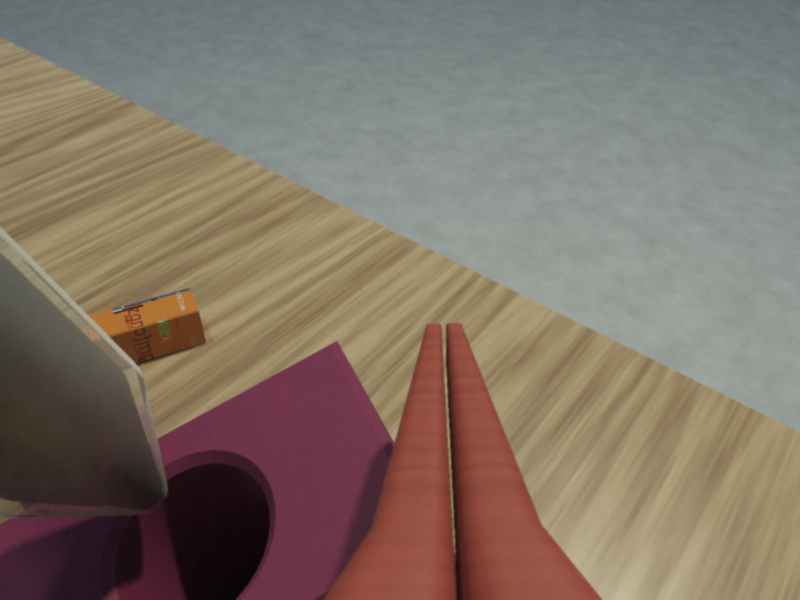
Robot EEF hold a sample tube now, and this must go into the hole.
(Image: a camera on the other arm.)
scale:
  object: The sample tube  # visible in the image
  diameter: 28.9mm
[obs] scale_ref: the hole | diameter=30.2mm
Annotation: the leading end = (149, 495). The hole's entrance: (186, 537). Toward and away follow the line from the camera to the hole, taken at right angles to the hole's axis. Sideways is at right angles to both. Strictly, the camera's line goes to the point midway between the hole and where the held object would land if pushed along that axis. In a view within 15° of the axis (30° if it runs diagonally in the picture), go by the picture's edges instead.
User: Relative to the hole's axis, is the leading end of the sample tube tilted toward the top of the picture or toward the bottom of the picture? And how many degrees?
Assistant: 0.0°
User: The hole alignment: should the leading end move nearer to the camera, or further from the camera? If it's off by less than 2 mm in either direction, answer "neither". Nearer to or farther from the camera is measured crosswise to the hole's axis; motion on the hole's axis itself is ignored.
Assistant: Nearer
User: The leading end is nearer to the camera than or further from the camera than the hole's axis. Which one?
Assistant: Further
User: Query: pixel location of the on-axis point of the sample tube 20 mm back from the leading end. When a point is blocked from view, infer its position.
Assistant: (83, 445)
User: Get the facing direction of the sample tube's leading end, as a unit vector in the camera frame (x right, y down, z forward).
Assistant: [0.26, 0.63, 0.73]
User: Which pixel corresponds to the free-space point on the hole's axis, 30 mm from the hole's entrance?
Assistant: (84, 462)
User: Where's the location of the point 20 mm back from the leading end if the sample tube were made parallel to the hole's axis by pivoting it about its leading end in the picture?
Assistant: (83, 445)
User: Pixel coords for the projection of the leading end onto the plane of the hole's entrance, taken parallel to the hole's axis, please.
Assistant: (159, 503)
